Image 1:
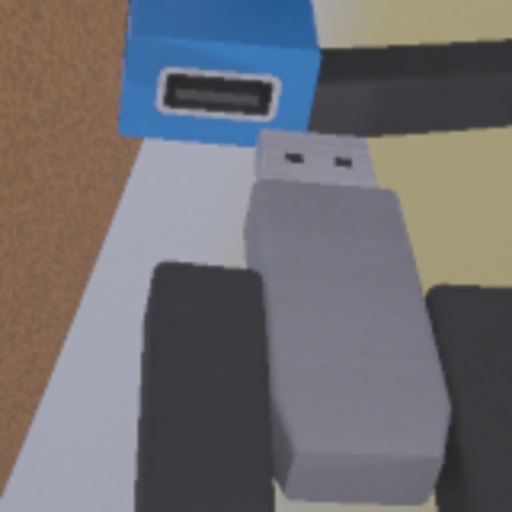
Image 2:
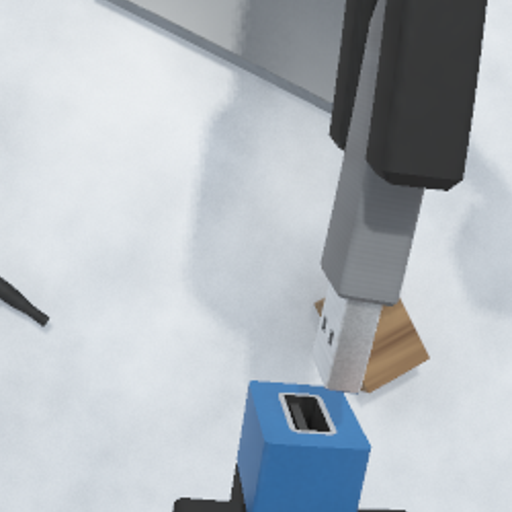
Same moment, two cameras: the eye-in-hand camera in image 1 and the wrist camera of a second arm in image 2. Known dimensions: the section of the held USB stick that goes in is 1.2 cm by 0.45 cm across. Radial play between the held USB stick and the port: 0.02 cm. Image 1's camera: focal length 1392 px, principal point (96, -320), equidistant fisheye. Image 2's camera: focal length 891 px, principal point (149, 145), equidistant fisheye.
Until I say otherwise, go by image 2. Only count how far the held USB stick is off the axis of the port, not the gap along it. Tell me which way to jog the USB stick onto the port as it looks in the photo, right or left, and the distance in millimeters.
Left, 3 millimeters

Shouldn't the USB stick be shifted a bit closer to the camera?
No

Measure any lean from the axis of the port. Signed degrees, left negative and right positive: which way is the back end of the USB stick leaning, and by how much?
+4°

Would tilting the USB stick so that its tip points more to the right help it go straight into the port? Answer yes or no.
yes
